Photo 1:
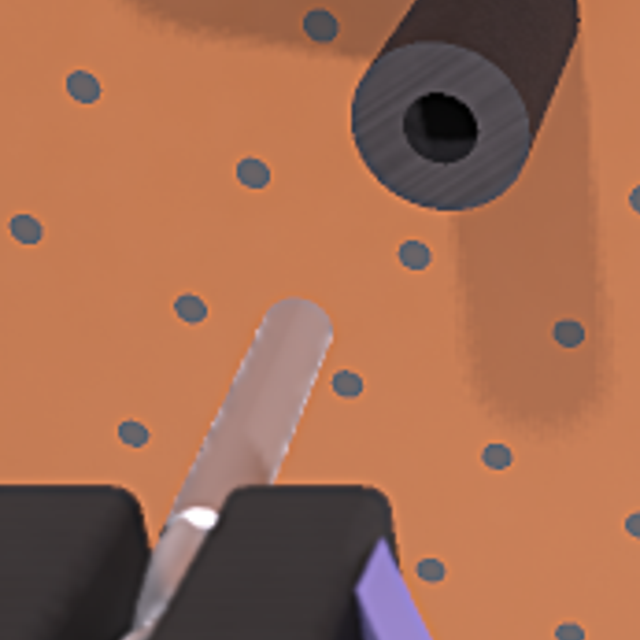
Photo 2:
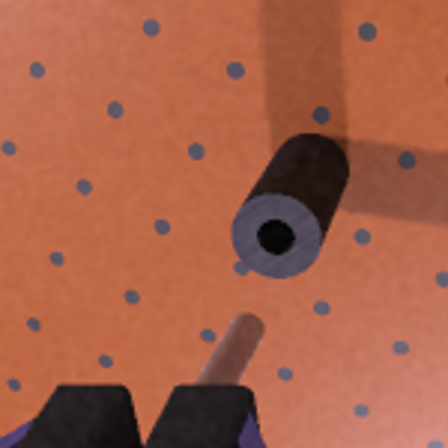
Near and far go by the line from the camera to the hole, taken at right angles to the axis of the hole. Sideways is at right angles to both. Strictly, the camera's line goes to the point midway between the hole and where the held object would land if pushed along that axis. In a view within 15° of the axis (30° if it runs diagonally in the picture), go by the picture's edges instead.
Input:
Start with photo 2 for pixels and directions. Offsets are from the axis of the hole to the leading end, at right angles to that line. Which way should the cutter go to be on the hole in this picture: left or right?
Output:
left

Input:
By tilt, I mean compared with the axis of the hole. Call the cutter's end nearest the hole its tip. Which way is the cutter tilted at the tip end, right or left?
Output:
Right

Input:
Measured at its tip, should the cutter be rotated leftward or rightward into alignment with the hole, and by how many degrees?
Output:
Leftward, 3°

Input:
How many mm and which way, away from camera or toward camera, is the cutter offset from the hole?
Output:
2.5 mm toward the camera.
